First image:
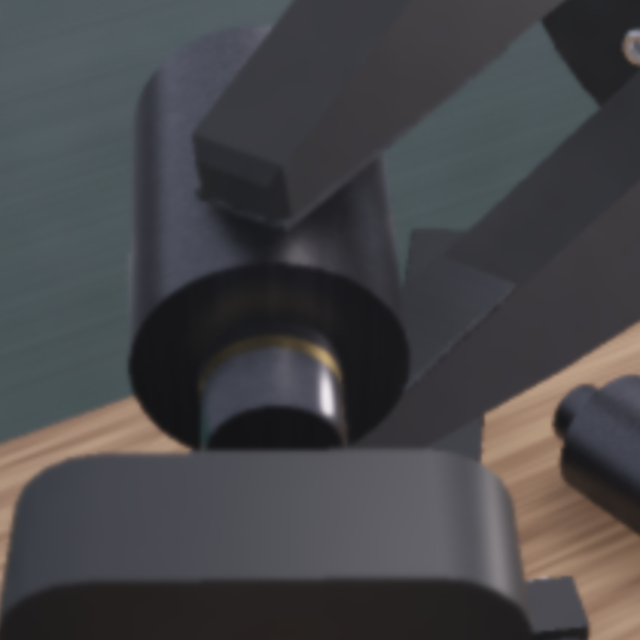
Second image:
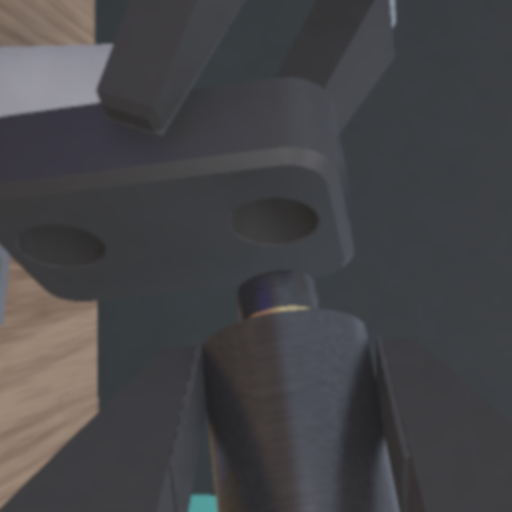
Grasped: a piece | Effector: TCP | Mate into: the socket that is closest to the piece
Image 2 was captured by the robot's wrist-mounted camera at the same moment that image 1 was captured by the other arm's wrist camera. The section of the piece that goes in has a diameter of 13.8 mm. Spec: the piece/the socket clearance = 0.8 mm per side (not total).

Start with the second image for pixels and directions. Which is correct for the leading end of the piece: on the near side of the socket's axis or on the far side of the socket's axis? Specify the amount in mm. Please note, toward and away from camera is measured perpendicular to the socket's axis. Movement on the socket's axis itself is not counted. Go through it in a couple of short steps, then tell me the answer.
The second image: tip at (275, 288), socket at (273, 222)
The first image: tip at (274, 453), socket at (297, 541)
Let g be the gap along the axis, d the offset away from the second image's camera, and s the offset to the right in the second image
s ≈ 0.0 mm
In the second image it looks 11.2 mm out along the axis: 0.85 g + 0.52 d = 11.2
In the first image it looks -2.0 mm across the axis (right is positive): -0.99 d - 0.17 s = -2.0
Solving: g = 11.9 mm, d = 2.0 mm
Final answer: 2.0 mm to the far side
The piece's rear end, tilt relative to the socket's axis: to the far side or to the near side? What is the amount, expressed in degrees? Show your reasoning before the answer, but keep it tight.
If it were straight, the piece would be seen about 63° from end-on
It's seen about 64° from end-on
Its rear end leans 64 - 63 = 1° to the far side, so its tip points to the near side
Final answer: 1° to the far side
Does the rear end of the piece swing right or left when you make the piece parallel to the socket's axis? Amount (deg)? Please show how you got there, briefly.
Tip at (275, 288)
30 mm back along its center line: (300, 458)
If it were straight, that would be at (280, 459)
The difference has a component of 20.7 px right
At about 6.38 px/mm, that's 20.7 / 6.38 = 3.2 mm
Its rear end leans asin(3.2 / 30) = 6° that way, so its tip points left
Final answer: 6° left
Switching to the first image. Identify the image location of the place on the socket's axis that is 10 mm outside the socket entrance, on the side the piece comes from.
(295, 464)
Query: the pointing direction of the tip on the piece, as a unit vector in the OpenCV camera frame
[0.06, 0.84, -0.54]
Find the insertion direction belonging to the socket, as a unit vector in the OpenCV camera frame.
[0.02, 0.78, -0.62]
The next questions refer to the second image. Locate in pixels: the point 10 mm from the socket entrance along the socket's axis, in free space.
(275, 273)
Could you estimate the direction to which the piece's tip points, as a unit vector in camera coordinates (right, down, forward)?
[-0.14, -0.90, 0.41]
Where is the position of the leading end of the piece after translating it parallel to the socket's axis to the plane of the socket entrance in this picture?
(274, 228)
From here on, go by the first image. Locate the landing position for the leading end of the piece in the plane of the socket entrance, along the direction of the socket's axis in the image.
(275, 544)
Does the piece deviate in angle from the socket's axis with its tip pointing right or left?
right
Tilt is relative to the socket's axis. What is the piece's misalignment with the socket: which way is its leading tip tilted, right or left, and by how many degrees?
Right, 2 degrees
